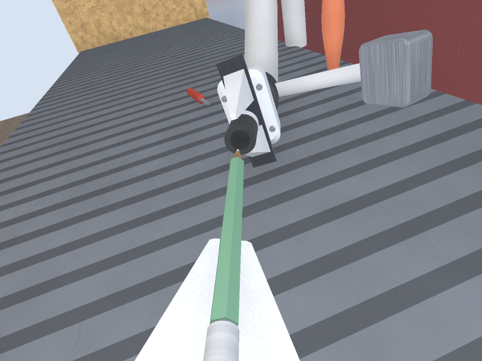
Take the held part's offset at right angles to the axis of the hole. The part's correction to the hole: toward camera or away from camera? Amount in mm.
Toward camera, 2.2 mm.

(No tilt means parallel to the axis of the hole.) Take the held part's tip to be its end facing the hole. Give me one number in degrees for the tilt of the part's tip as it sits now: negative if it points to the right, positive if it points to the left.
+5°

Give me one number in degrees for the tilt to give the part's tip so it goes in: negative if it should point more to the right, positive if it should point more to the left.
-5°

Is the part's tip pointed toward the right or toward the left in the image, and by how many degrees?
Toward the left, 5°
